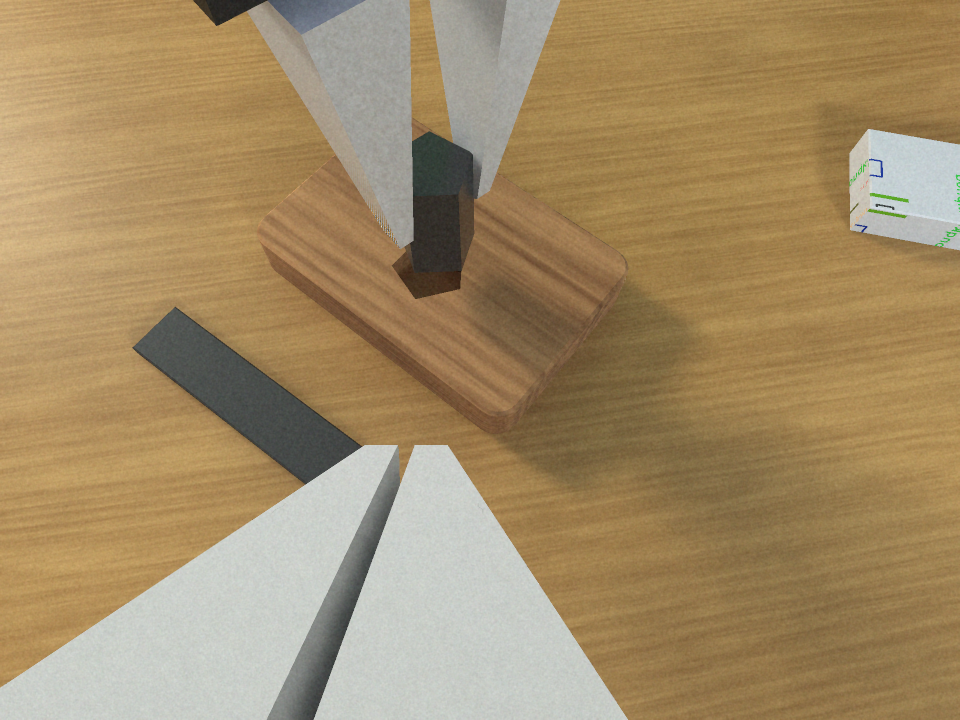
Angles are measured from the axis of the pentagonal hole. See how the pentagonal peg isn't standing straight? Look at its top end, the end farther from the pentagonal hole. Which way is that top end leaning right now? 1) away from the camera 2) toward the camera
1

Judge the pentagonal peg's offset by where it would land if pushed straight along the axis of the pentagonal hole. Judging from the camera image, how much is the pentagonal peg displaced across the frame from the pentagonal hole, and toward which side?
3 mm toward the right

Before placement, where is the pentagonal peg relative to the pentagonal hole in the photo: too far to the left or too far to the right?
It's too far to the right.

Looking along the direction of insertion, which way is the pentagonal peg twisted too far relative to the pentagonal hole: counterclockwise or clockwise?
clockwise

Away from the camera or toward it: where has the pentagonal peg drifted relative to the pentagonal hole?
Toward it
